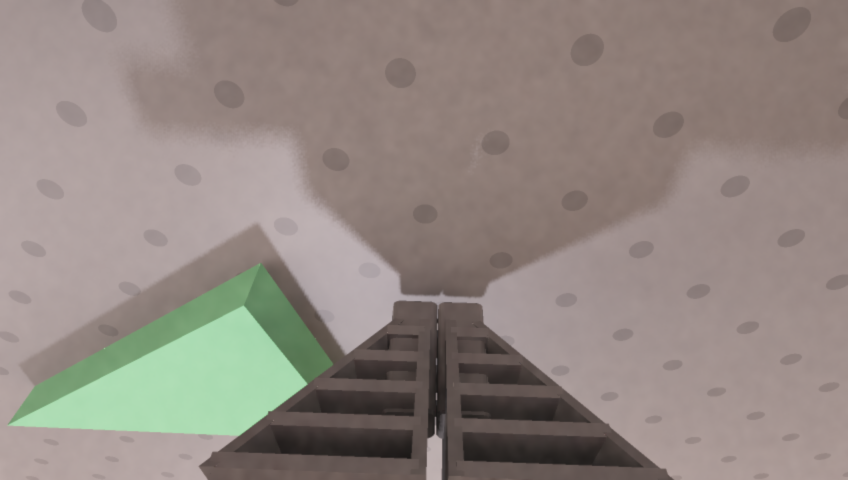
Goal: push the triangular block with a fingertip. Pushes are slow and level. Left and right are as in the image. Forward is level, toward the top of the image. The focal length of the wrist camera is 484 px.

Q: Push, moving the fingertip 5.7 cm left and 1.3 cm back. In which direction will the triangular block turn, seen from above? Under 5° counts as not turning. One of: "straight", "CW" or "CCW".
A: CCW

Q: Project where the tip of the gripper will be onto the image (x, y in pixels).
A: (211, 342)

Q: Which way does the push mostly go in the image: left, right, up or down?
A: left

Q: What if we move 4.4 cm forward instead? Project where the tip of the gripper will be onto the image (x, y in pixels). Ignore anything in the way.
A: (442, 151)

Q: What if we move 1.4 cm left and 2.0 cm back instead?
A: (381, 363)

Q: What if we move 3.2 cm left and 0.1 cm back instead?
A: (304, 315)

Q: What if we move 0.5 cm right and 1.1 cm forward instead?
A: (462, 284)

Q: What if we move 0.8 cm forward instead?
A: (438, 293)
